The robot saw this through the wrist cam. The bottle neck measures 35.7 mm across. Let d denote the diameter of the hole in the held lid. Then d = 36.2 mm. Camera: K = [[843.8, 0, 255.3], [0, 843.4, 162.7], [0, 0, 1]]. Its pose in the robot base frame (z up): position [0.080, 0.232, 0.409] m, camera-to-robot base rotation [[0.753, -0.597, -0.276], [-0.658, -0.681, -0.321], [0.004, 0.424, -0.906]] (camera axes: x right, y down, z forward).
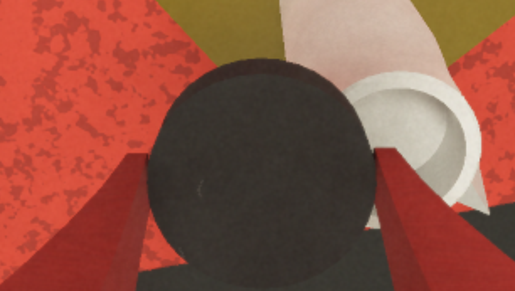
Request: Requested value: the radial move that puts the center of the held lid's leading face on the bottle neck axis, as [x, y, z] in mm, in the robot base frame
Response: [18.2, -20.8, 0.0]
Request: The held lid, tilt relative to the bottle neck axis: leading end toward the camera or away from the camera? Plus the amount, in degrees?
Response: Away, 5°
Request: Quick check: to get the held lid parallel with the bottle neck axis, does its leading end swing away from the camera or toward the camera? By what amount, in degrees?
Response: Toward, 5°
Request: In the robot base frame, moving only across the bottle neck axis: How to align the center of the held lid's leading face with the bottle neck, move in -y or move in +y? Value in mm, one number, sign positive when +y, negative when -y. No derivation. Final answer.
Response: -20.8
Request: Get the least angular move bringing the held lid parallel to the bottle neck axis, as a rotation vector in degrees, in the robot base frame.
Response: [5, -3, 0]
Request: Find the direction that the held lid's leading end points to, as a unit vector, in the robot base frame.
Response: [-0.05, -0.08, -1.00]
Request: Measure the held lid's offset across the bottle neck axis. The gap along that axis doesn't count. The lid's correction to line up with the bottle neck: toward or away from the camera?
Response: Away
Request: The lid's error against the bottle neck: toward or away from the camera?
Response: Toward
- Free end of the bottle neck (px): (394, 155)
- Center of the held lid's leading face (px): (261, 162)
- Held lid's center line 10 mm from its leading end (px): (261, 181)
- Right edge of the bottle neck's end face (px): (478, 138)
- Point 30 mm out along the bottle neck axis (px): (421, 227)
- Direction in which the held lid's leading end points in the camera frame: [0.01, -0.34, 0.94]
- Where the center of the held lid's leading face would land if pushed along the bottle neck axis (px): (261, 138)
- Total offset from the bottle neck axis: 27.6 mm
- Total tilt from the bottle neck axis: 5°
